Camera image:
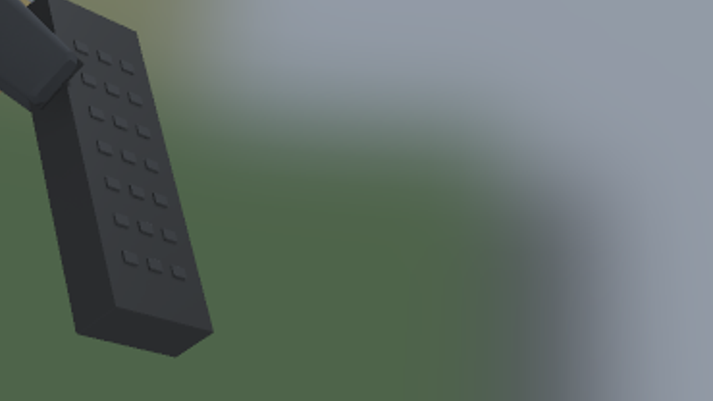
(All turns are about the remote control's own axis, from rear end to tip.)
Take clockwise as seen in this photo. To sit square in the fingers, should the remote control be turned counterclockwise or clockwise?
clockwise
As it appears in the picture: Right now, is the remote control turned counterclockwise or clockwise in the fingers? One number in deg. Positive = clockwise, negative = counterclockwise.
-18
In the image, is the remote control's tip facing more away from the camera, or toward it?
toward
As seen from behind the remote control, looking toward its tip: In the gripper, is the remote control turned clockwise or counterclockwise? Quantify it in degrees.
clockwise, 18°
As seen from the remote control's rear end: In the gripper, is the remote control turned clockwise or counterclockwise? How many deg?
clockwise, 18°
